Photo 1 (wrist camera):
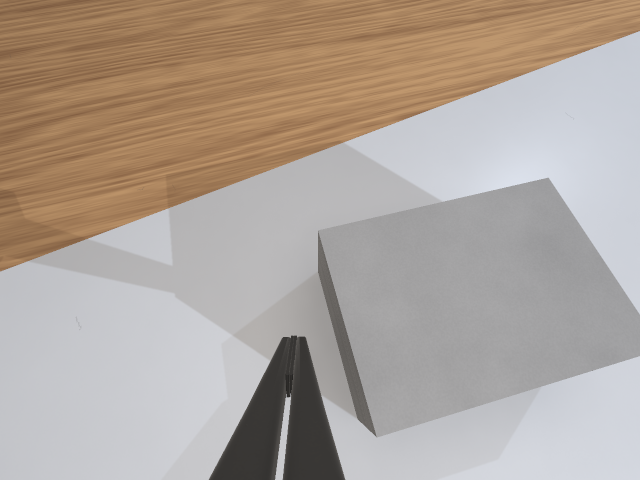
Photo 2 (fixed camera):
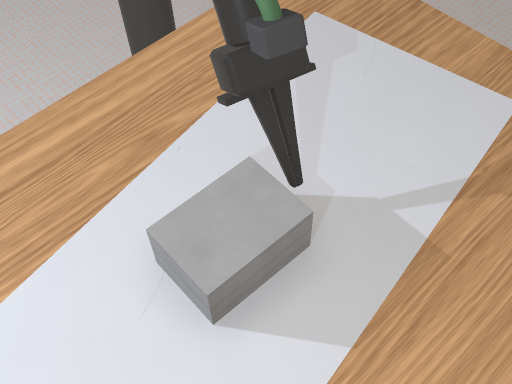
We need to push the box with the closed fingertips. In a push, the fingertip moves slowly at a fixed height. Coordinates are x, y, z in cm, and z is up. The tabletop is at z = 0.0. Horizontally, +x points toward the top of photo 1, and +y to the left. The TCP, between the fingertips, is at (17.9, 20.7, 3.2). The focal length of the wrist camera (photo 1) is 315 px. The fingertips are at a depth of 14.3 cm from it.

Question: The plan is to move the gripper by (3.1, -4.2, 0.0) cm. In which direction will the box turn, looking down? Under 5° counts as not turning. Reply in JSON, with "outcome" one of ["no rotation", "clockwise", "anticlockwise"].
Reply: {"outcome": "clockwise"}

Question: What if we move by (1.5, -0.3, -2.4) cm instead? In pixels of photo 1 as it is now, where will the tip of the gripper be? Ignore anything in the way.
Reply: (303, 320)

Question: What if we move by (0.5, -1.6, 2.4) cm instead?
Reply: (330, 325)
